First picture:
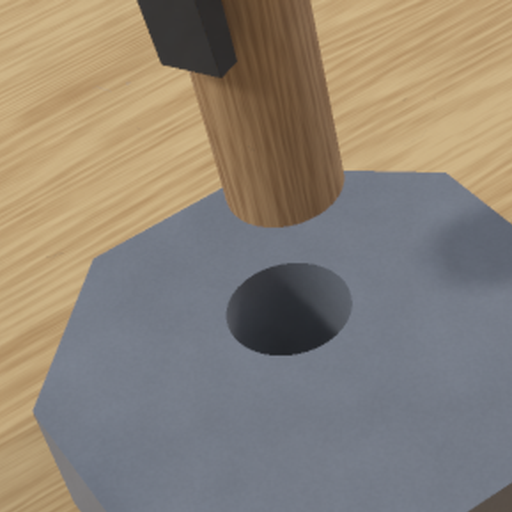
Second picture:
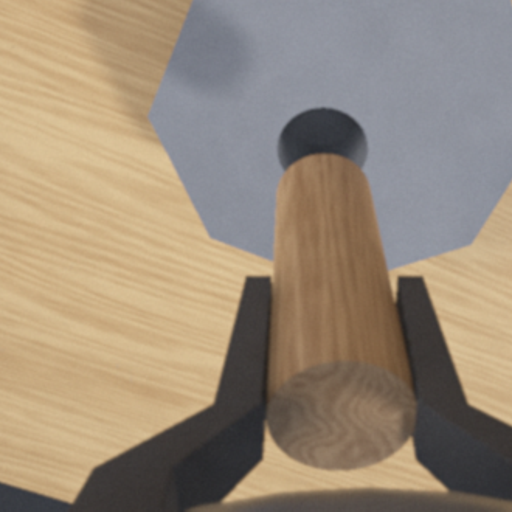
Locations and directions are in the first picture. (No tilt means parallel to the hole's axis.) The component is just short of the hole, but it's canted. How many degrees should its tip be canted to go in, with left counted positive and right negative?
+2°
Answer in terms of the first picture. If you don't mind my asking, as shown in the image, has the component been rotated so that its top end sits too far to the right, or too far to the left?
Its top end sits 2° too far to the left.
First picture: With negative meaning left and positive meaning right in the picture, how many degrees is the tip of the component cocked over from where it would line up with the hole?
2°
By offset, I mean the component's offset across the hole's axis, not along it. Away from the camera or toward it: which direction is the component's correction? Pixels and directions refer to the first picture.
Away from the camera.
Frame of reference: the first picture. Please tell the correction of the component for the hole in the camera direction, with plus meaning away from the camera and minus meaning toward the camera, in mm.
+3 mm
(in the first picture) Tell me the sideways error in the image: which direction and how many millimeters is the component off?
Right, 4 mm
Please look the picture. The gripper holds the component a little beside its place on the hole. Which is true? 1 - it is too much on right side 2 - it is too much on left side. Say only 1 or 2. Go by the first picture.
1
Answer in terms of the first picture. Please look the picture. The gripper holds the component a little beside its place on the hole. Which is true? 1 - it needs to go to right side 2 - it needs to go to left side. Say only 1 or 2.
2
